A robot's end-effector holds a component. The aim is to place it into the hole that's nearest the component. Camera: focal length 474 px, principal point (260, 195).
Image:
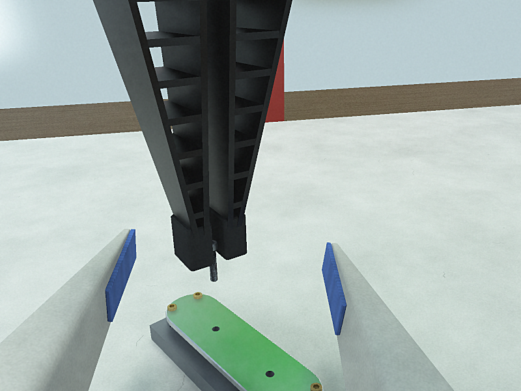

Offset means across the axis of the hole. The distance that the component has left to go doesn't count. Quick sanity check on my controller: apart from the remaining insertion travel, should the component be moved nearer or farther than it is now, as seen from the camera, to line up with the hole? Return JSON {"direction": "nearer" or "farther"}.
{"direction": "farther"}
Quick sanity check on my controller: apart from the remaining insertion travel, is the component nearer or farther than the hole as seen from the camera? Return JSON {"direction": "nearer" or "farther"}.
{"direction": "nearer"}
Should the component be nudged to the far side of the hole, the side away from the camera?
Yes
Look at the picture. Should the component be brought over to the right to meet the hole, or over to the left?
left
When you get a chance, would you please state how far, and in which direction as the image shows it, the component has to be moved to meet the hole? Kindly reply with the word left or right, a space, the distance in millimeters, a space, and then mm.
left 1 mm
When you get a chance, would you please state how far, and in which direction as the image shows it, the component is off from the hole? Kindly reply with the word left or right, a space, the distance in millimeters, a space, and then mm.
right 1 mm
